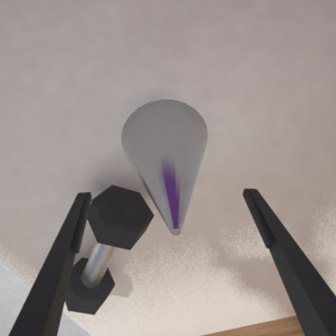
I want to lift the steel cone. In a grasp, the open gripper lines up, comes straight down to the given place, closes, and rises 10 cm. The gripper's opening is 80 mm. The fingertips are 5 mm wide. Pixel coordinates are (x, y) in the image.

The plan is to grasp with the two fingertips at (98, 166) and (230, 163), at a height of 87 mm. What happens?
The fingers miss it, and close on air.
